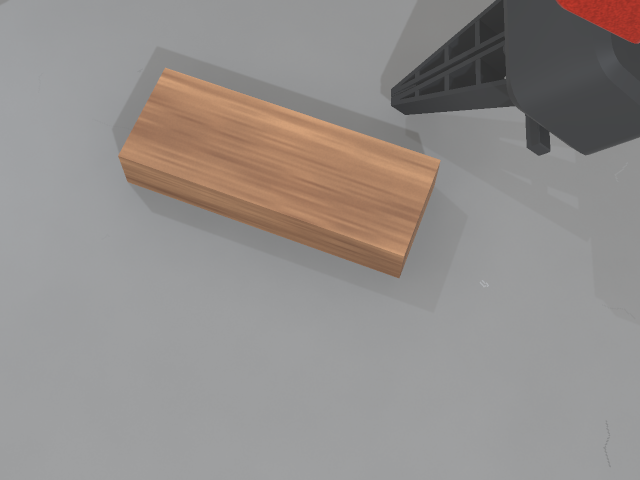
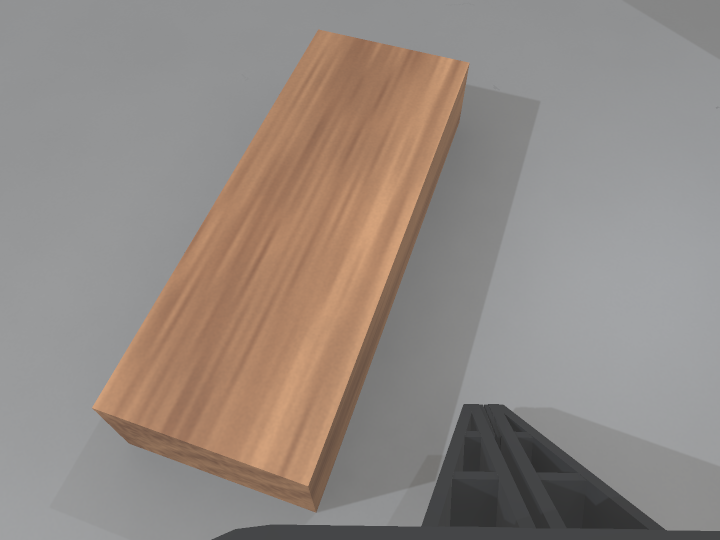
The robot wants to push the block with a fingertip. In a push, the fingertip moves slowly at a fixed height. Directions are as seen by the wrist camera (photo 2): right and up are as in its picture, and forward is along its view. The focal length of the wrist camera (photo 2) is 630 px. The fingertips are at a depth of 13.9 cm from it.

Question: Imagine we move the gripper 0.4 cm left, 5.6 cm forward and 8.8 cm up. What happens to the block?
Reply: It slides, and turns counterclockwise by about 10° (seen from above).
